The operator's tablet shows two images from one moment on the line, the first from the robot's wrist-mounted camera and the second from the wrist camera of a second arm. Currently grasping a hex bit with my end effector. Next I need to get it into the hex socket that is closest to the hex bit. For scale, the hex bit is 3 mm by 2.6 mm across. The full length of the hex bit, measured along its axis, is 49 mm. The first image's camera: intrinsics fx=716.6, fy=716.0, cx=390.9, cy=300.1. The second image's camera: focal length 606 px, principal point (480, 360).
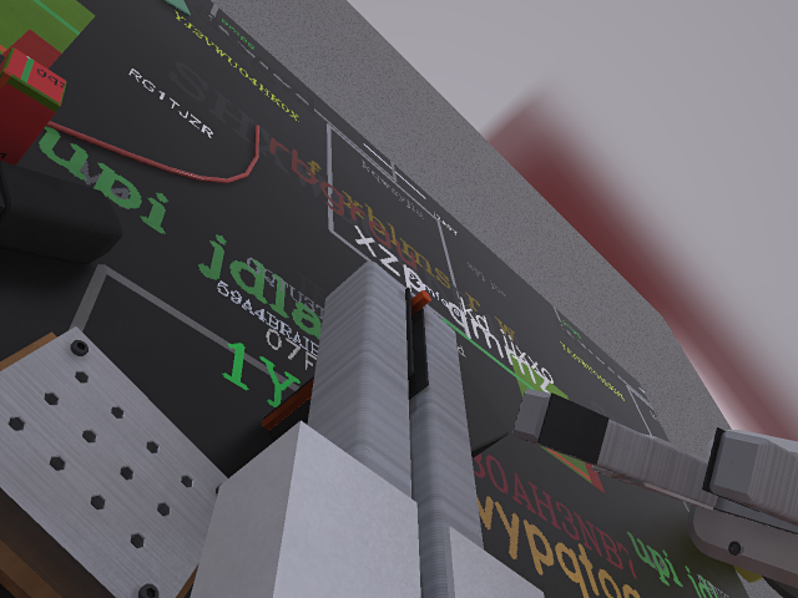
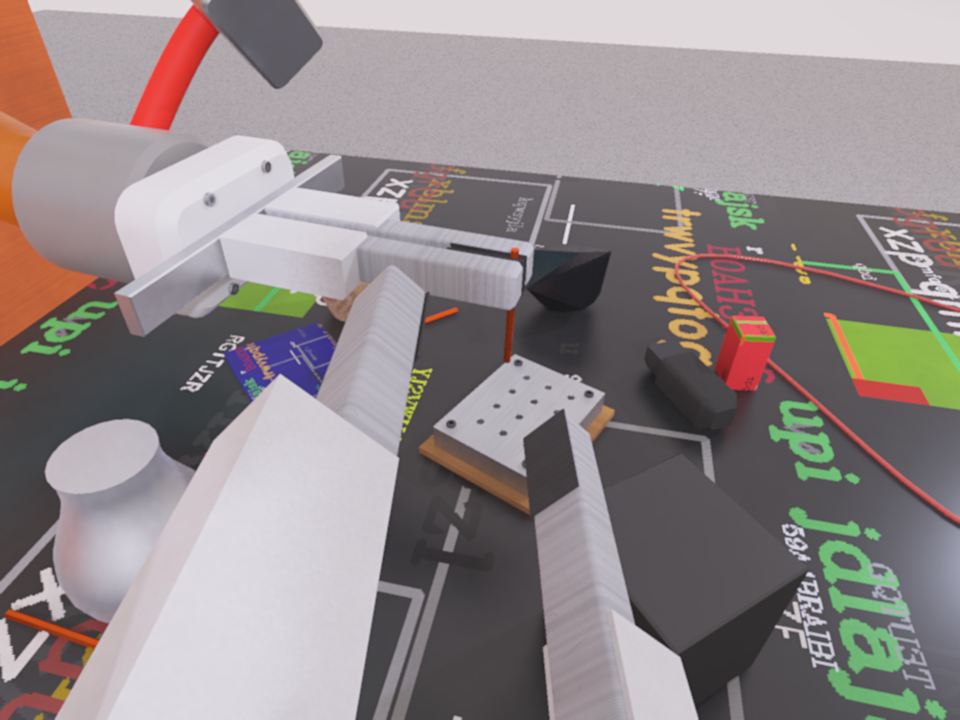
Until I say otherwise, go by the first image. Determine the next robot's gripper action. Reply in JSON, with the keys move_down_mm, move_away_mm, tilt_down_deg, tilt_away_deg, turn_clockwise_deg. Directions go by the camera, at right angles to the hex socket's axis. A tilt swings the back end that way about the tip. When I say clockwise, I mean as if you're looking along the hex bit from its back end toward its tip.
{"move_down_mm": -0.1, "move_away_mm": 0.0, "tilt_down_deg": 0, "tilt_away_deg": -1, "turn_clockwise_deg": 17}
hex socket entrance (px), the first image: (164, 508)
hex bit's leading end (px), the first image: (266, 425)
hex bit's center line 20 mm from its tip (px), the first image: (327, 375)
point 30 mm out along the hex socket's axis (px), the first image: (241, 444)
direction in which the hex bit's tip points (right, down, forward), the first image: [-0.72, 0.59, 0.36]
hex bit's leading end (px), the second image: (507, 361)
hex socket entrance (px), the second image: (503, 432)
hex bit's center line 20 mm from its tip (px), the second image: (510, 319)
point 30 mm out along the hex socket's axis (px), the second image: (506, 378)
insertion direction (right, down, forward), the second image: [-0.02, 0.79, 0.61]
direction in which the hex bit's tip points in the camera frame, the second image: [-0.03, 0.78, 0.63]
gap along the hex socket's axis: 39 mm
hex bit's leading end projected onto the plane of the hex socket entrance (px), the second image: (502, 433)
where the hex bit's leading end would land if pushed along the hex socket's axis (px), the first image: (164, 509)
